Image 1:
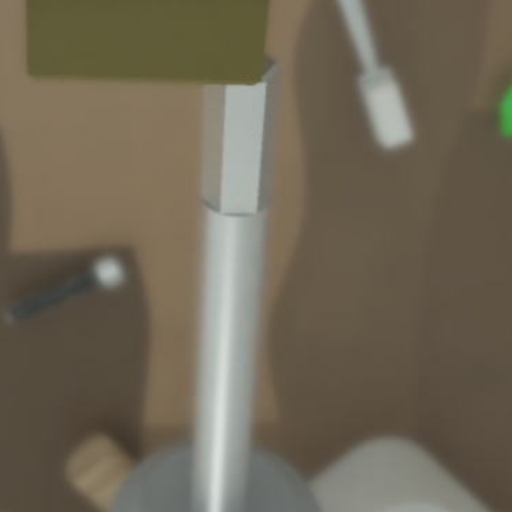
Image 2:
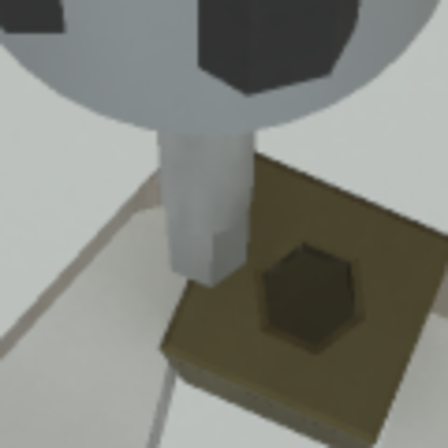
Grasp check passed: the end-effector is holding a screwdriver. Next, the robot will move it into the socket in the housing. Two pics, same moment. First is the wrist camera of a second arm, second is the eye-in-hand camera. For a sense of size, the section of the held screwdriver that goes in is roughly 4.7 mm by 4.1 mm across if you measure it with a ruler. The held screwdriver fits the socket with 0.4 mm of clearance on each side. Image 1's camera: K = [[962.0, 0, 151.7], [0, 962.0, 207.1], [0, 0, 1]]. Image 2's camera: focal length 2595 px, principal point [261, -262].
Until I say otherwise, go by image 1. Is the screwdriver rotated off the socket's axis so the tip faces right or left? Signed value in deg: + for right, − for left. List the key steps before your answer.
Tip at [243, 61]
30 mm back along its center line: [224, 396]
If it were straight, that would be at [209, 450]
The difference has a component of 14.7 px right
At about 13.09 px/mm, that's 14.7 / 13.09 = 1.1 mm
Its back end leans asin(1.1 / 30) = 2° that way, so its tip points left
Answer: -2
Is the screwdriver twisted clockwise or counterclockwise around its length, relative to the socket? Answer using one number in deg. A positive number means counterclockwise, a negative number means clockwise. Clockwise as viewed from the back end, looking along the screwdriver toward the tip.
1
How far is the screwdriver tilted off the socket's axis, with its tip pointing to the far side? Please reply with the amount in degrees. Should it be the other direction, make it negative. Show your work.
Tip at [243, 61]
30 mm back along its center line: [224, 396]
If it were straight, that would be at [209, 450]
The difference has a component of 48.5 px to the far side
At about 8.5 px/mm, that's 48.5 / 8.5 = 5.7 mm
Its back end leans asin(5.7 / 30) = 11° that way, so its tip points to the near side
Answer: -11
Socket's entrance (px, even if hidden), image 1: [142, 51]
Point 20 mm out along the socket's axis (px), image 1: [131, 331]
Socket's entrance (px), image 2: [309, 293]
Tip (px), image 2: [206, 246]
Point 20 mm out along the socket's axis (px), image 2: [315, 259]
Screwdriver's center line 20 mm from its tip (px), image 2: [206, 124]
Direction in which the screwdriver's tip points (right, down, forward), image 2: [-0.02, 0.46, 0.89]
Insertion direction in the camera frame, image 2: [0.01, 0.28, 0.96]
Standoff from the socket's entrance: 0.5 mm
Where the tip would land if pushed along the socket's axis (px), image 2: [206, 247]
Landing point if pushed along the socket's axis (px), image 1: [244, 54]
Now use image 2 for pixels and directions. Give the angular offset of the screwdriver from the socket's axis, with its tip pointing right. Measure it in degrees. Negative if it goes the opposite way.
-1
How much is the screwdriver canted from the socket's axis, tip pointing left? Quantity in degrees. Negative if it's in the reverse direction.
1
